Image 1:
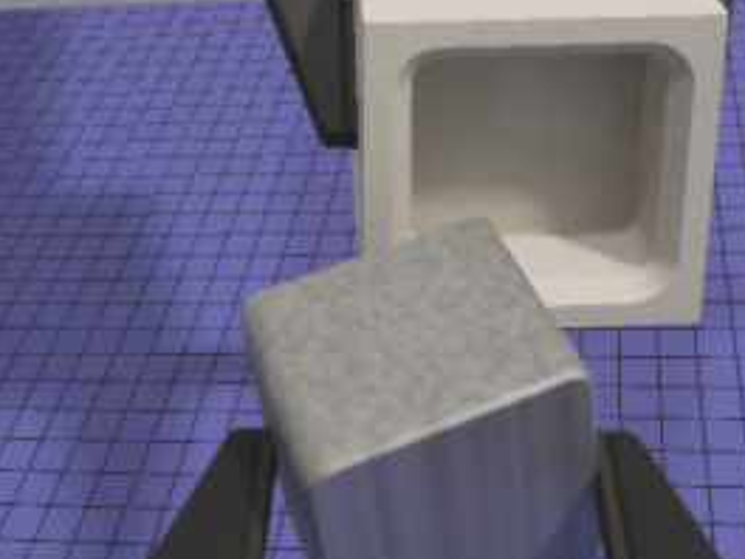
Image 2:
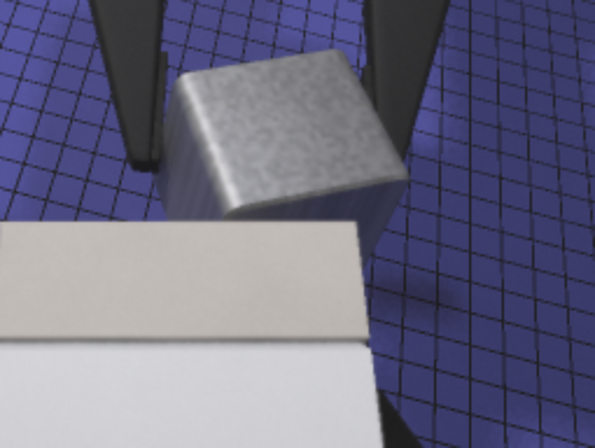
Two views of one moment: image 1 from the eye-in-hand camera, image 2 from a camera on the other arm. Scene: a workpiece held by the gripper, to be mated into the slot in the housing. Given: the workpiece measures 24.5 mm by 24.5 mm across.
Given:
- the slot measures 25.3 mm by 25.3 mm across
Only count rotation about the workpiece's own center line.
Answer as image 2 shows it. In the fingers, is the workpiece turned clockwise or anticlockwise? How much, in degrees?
Clockwise, 6.9 degrees

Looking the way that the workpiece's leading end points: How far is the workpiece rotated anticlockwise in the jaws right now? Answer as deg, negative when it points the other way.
6.9
